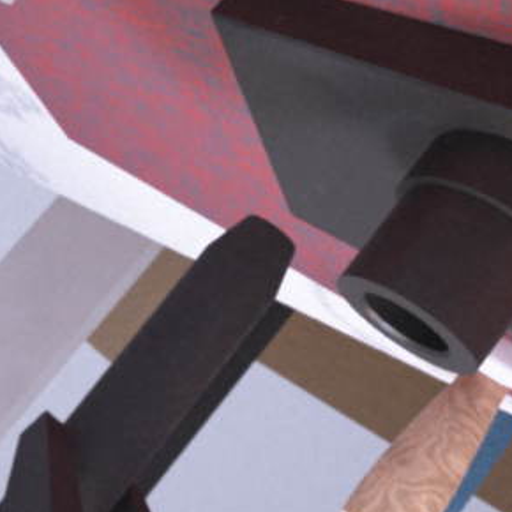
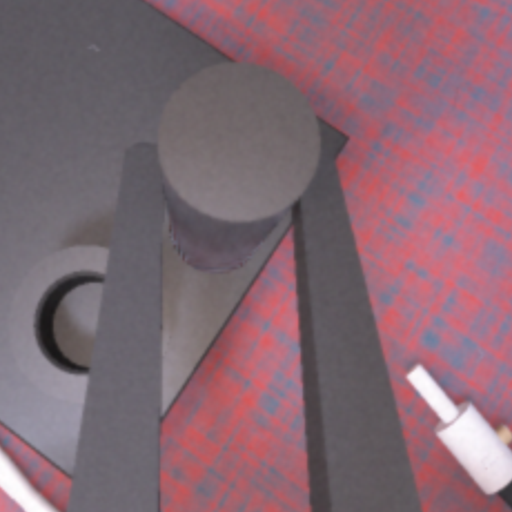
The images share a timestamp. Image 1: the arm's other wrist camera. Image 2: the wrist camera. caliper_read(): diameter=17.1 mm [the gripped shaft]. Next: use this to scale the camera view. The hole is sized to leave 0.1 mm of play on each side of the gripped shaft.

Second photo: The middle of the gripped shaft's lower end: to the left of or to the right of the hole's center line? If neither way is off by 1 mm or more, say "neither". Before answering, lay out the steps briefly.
Leading end at (214, 232), hole at (84, 322)
Gap along the axis ≈ 0.2 mm
Pushed straight in, it lands at (214, 232)
Its miss has a component of 128.5 px to the right
Scale that way ≈ 5.21 px/mm
Offset = 128.5 / 5.21 = 24.7 mm
=> Right
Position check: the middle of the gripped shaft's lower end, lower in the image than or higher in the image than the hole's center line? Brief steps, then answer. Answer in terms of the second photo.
Leading end at (214, 232), hole at (84, 322)
Gap along the axis ≈ 0.2 mm
Pushed straight in, it lands at (214, 232)
Its miss has a component of 89.5 px toward the top of the picture
Scale that way ≈ 5.34 px/mm
Offset = 89.5 / 5.34 = 16.8 mm
=> Higher
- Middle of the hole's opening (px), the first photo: (402, 325)
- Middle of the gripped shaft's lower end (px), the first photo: (271, 233)
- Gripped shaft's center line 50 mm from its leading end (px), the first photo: (117, 426)
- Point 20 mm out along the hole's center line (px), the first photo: (340, 407)
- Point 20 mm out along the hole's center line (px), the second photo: (73, 319)
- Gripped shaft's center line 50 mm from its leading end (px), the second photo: (224, 192)
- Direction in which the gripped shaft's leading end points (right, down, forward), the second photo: [-0.01, 0.30, 0.95]
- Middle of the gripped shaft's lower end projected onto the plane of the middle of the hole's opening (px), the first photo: (272, 232)
